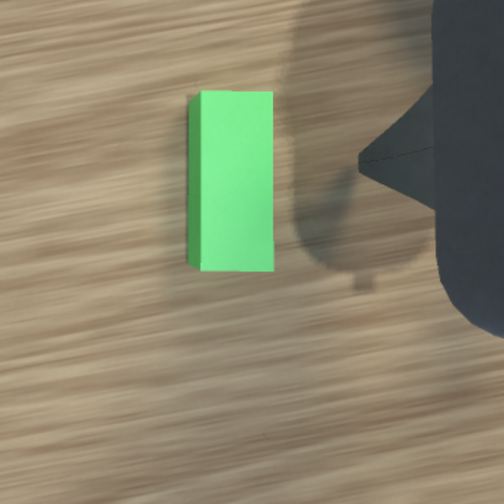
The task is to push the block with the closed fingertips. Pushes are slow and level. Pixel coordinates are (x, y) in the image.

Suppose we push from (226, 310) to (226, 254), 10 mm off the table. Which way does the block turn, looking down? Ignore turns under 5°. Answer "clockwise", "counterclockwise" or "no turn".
no turn
